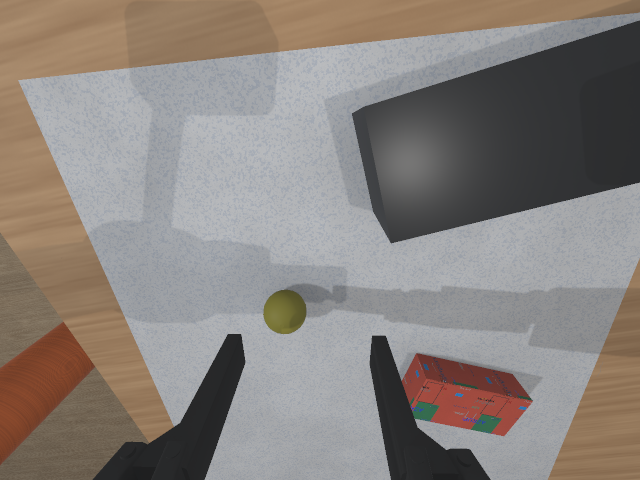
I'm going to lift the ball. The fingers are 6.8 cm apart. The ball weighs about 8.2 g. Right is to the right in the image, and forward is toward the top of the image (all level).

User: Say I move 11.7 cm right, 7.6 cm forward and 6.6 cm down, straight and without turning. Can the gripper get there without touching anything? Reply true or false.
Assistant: false
